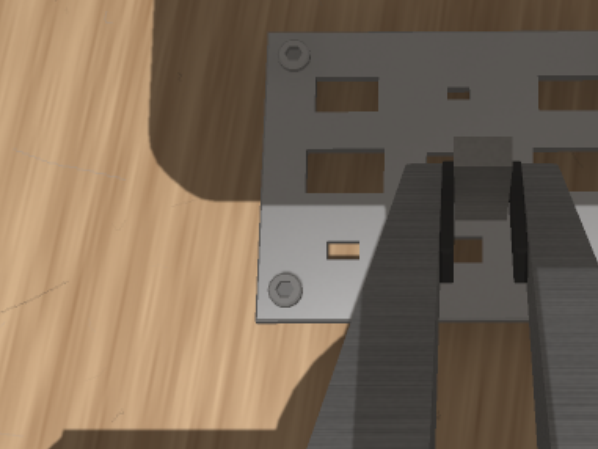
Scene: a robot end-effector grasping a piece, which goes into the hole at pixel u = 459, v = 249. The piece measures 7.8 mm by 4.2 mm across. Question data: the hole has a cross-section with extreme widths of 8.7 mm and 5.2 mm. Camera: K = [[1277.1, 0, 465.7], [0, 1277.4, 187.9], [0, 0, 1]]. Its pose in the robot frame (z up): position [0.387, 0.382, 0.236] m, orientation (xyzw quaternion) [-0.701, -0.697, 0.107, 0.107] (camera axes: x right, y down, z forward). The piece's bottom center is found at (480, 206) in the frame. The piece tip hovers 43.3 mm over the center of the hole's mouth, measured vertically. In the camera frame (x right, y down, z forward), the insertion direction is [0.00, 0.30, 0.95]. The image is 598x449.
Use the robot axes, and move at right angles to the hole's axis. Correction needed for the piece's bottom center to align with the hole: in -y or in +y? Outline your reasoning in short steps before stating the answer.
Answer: Move right ≈ -3.5 mm, along [0.01, 1.00, 0.00]
Move down in the image ≈ -4.6 mm, along [1.00, -0.01, 0.00]
y: -3.5 × 1.0 + -4.6 × -0.01 = -3.5 mm
Answer: -y

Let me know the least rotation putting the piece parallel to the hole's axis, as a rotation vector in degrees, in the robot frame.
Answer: [0, 0, 0]

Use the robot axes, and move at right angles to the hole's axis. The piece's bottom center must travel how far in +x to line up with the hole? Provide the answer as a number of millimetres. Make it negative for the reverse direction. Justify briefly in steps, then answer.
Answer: Move right ≈ -3.5 mm, along [0.01, 1.00, 0.00]
Move down in the image ≈ -4.6 mm, along [1.00, -0.01, 0.00]
x: -3.5 × 0.01 + -4.6 × 1.0 = -4.6 mm
Answer: -4.6

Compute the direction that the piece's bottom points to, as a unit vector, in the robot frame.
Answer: [0.00, 0.00, -1.00]

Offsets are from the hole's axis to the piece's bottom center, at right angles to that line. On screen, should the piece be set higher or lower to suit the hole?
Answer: higher

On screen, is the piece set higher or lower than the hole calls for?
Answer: lower

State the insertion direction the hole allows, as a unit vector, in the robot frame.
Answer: [0.00, 0.00, -1.00]
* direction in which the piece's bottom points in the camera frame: [0.00, 0.30, 0.95]
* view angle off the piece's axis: 17°
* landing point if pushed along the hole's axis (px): (478, 274)
